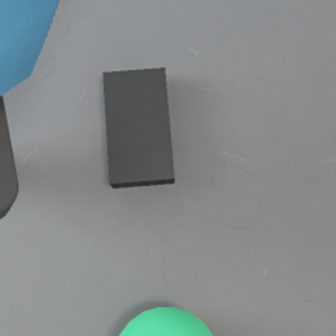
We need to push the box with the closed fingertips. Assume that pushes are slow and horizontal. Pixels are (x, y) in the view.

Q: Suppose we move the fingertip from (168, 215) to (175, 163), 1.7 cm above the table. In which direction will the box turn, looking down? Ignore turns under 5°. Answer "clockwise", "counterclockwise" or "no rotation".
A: counterclockwise
